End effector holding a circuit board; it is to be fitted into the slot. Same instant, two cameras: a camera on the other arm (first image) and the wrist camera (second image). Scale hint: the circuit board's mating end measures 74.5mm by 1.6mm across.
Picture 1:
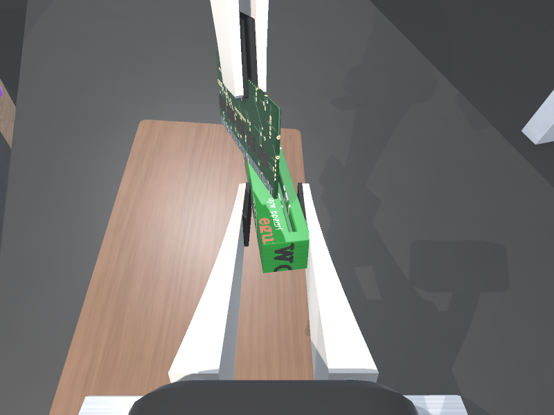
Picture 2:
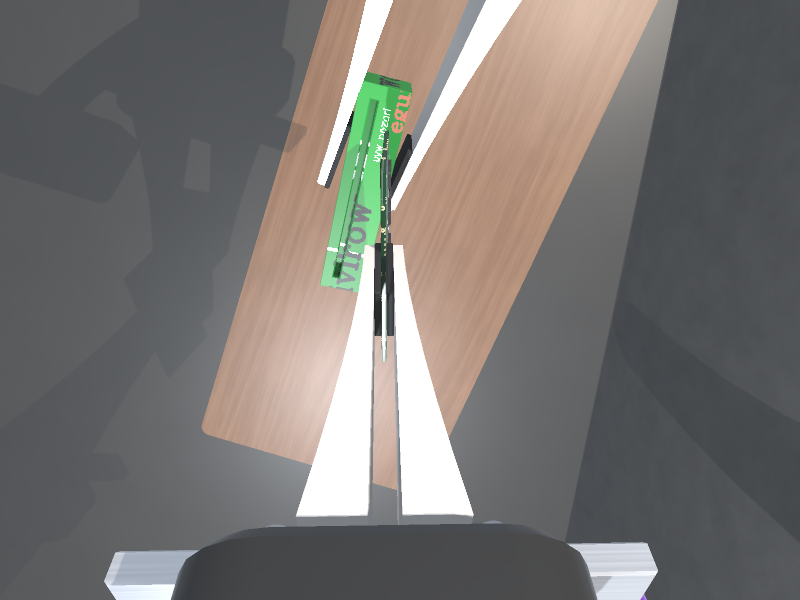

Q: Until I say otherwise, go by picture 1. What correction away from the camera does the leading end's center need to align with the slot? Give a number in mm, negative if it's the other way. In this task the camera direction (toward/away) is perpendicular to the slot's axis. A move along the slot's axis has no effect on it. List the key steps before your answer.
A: Picture 1: leading end at [244, 153], slot at [277, 176]
Picture 2: leading end at [386, 226], slot at [353, 197]
Let g be the gap along the axis, d the offset away from picture 1's camera, and s the offset to the right in picture 1
s ≈ -14.9 mm
In picture 1 it looks 9.7 mm out along the axis: 0.82 g + 0.57 d + 0.03 s = 9.7
In picture 2 it looks 9.1 mm out along the axis: 0.4 g + 0.9 d - 0.17 s = 9.1
Solving: g = 10.6 mm, d = 2.6 mm
So: -2.6
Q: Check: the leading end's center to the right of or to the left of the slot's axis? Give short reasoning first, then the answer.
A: Leading end at [244, 153], slot at [277, 176]
Gap along the axis ≈ 10.6 mm
Pushed straight in, it lands at [245, 173]
Its miss has a component of 32.1 px to the left
Scale that way ≈ 2.15 px/mm
Offset = 32.1 / 2.15 = 14.9 mm
So: left
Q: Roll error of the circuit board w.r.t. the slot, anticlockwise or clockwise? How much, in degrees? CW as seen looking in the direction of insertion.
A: 13° anticlockwise
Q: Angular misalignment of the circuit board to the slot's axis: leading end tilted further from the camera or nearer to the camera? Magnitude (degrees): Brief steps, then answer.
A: If it were straight, the circuit board would be seen about 59° from end-on
It's seen about 61° from end-on
Its back end leans 61 - 59 = 2° further from the camera, so its leading end points nearer to the camera
So: 2° nearer
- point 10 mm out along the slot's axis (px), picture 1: [278, 157]
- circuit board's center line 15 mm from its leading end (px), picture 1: [243, 122]
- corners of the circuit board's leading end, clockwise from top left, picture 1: [221, 122], [224, 122], [276, 196], [272, 197]
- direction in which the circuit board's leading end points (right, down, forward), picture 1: [-0.03, 0.80, 0.60]
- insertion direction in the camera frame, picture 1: [-0.02, 0.77, 0.63]
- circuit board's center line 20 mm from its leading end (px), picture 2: [385, 253]
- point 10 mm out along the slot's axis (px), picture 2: [352, 207]
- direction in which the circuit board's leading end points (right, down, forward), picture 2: [0.01, -0.59, 0.81]
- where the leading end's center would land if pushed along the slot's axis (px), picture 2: [386, 214]
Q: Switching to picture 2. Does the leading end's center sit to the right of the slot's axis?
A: yes
